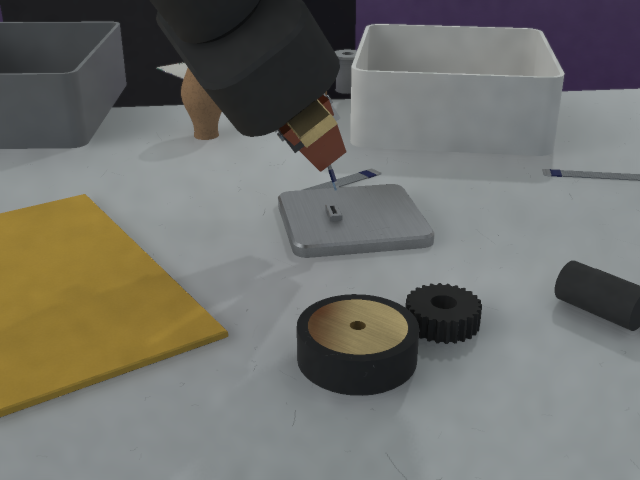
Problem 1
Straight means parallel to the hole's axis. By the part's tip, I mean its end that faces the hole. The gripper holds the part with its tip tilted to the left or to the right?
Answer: The tip is tilted to the right.

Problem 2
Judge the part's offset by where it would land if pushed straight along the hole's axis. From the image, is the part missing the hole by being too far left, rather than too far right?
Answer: No

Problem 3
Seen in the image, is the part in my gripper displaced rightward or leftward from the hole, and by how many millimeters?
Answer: Rightward, 2 mm

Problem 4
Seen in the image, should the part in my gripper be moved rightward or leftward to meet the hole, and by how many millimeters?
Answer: Leftward, 2 mm

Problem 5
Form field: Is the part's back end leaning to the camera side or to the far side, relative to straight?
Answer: The back end leans 22° to the far side.

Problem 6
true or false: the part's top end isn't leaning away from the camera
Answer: false

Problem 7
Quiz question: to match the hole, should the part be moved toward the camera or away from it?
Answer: Away from it
